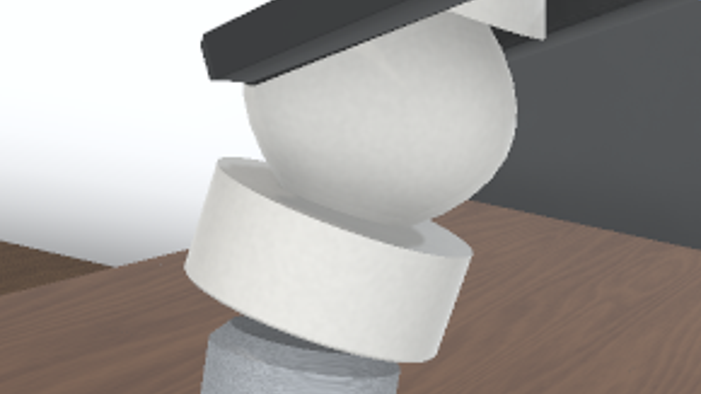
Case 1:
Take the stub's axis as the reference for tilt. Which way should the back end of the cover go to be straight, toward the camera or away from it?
Away from the camera, by 2°.
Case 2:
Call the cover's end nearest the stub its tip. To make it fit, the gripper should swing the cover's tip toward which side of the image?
Right
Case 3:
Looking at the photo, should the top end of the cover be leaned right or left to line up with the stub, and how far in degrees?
Left, 9°
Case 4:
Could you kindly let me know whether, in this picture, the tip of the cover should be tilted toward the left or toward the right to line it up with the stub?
The tip should be tilted toward the right.
